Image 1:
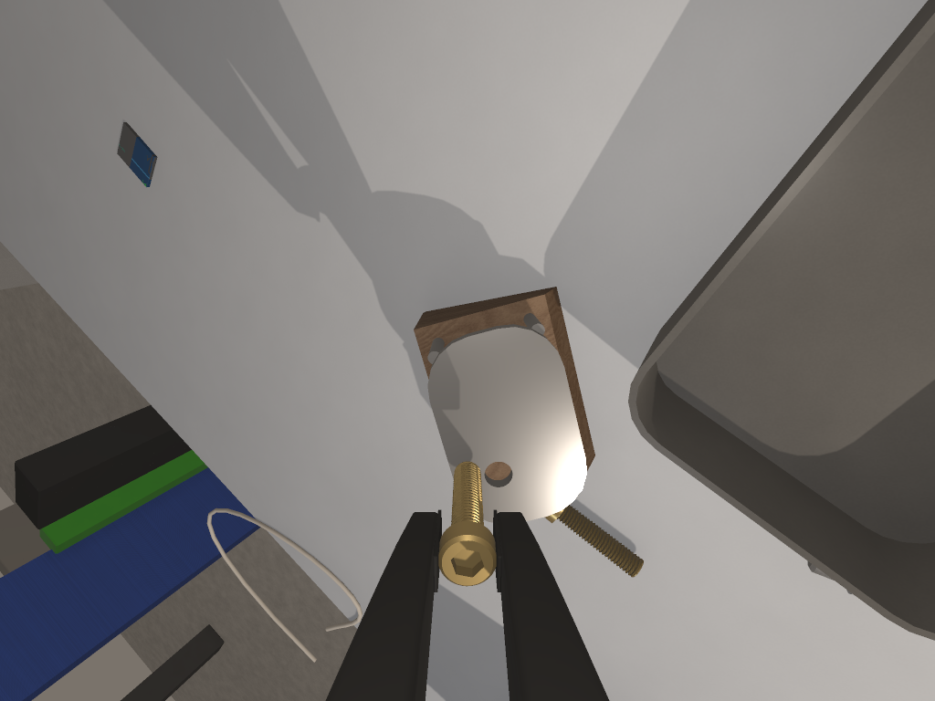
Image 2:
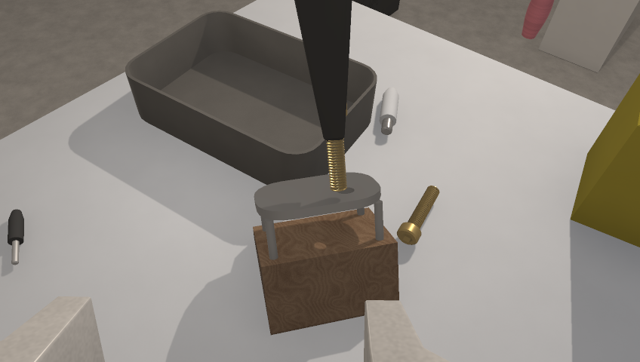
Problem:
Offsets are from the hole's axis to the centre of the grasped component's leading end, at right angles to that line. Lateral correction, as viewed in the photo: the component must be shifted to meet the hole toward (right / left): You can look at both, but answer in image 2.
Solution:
Right

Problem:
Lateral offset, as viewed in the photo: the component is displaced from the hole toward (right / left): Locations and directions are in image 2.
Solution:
Left

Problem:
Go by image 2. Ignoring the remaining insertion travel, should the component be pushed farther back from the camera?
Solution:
Yes.
